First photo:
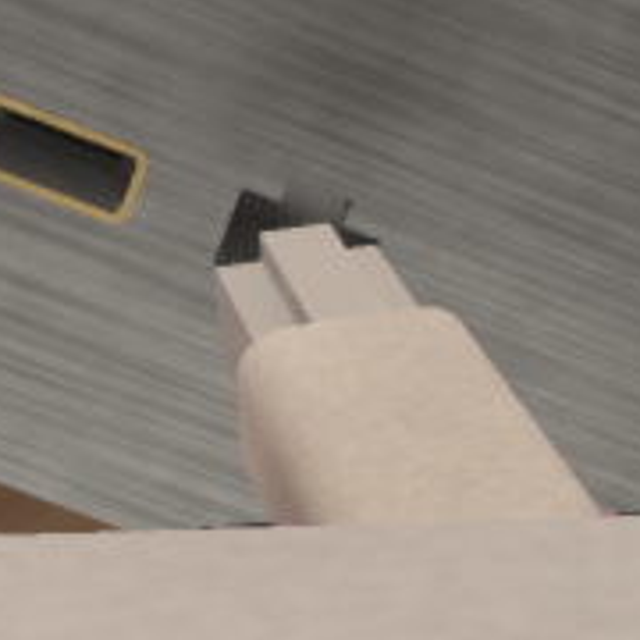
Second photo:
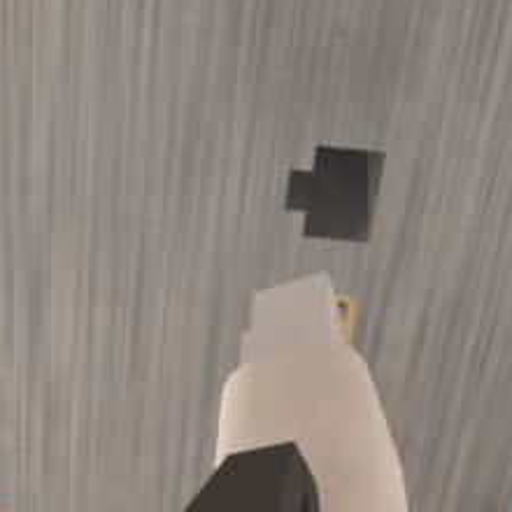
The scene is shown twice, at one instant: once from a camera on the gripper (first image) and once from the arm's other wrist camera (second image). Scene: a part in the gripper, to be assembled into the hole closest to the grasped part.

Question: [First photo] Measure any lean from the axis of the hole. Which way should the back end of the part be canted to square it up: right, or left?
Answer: It should be canted left.
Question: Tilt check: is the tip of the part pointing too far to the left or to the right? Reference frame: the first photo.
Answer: left
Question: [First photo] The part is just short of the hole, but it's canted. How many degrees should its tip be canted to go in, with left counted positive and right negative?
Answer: -18°
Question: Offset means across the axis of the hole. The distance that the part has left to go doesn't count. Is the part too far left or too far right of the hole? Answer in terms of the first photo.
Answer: right
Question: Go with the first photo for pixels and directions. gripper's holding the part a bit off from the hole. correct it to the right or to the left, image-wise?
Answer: to the left
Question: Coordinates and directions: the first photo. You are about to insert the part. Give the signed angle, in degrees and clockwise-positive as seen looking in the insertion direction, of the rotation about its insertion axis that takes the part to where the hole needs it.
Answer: +24°
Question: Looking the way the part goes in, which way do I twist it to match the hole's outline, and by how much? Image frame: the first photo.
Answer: Clockwise, 24°
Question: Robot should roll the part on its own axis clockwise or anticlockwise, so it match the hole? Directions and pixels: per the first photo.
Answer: clockwise
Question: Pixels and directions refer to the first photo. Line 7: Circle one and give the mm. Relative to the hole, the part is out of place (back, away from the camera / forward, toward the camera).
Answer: Forward, toward the camera, 2.9 mm
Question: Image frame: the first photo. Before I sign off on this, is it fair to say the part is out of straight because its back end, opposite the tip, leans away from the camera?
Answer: Yes
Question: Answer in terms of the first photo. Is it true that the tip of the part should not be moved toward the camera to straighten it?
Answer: Yes
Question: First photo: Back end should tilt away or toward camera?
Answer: toward
